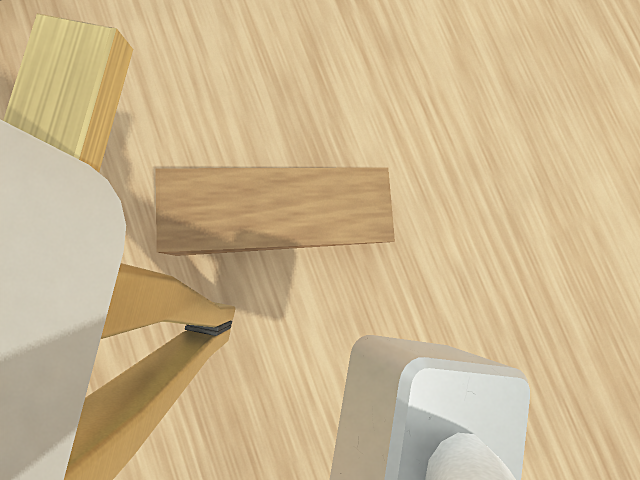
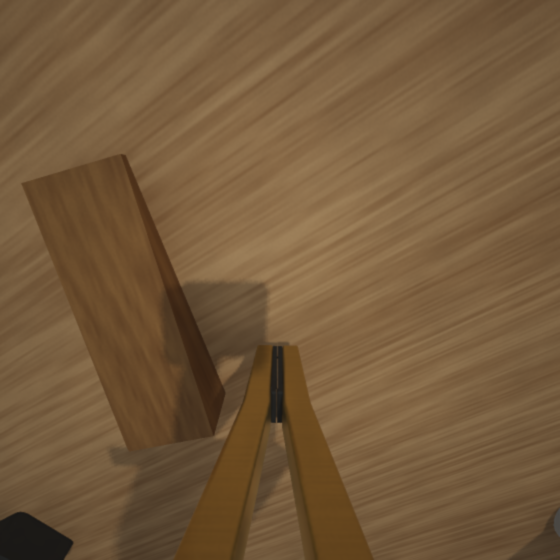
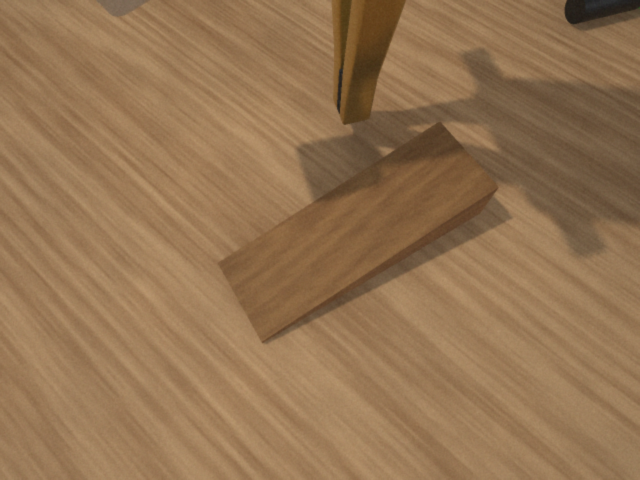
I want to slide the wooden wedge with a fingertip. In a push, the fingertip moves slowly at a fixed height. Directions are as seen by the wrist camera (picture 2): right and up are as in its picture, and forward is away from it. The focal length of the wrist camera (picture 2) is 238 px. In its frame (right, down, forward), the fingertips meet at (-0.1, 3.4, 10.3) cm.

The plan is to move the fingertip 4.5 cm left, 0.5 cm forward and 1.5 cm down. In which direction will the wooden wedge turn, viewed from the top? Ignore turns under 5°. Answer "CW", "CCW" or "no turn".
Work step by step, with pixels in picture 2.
The push goes from (277, 358) to (179, 387).
In picture 2, it goes mostly left.
The center of mass is at (148, 343). Projected to the push's height, it's at (142, 349).
The push's line passes below the center of mass.
Pushing left, below the center of mass, turns it clockwise.
Answer: CW
